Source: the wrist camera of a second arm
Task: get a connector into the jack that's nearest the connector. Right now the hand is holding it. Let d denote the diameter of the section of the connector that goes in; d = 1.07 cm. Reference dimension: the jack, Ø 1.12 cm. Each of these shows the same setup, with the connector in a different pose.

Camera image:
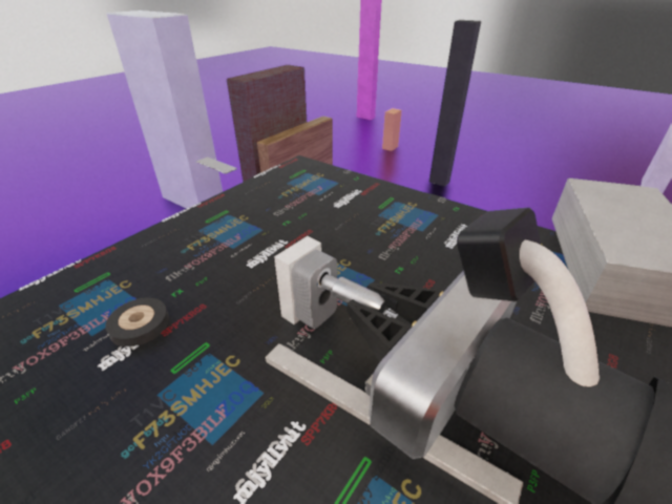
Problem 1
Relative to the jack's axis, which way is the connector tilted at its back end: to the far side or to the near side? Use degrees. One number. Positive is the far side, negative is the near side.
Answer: 1
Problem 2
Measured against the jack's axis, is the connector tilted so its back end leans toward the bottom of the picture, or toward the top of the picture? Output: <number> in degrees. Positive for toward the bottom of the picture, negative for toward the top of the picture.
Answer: -3
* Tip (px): (324, 280)
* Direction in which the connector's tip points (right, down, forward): [-0.80, -0.34, 0.50]

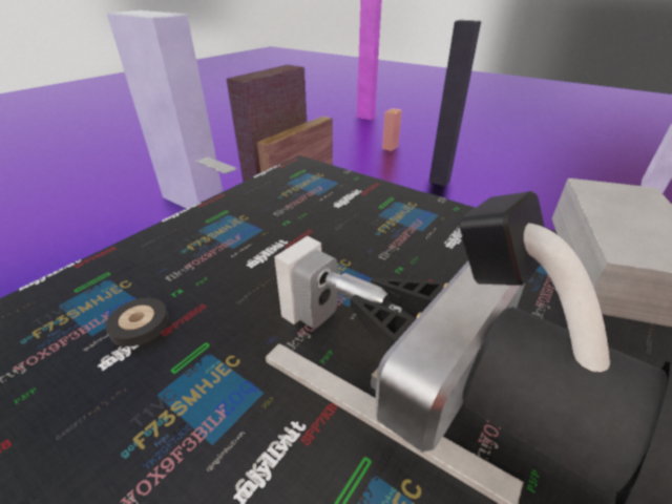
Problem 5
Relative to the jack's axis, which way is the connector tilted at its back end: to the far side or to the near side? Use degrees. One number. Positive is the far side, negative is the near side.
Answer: -6
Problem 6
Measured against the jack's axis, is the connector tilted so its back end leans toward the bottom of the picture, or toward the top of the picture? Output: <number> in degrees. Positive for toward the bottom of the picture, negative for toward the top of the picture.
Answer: -4
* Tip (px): (329, 277)
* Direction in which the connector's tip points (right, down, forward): [-0.76, -0.28, 0.59]
